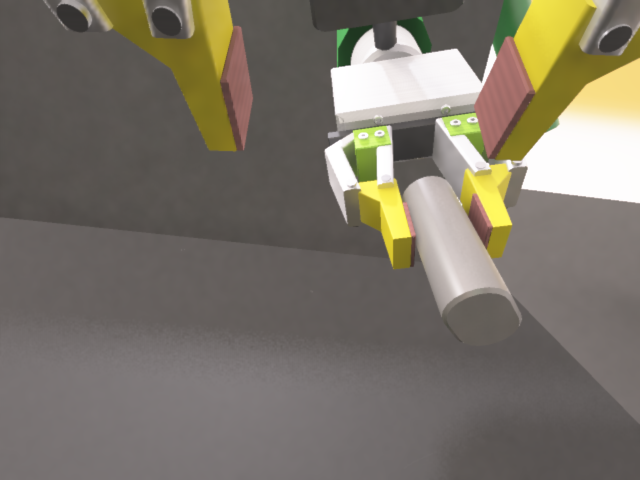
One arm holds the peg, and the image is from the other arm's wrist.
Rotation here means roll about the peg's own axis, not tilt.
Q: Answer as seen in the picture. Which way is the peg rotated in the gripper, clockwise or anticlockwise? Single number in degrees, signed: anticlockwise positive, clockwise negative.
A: 26
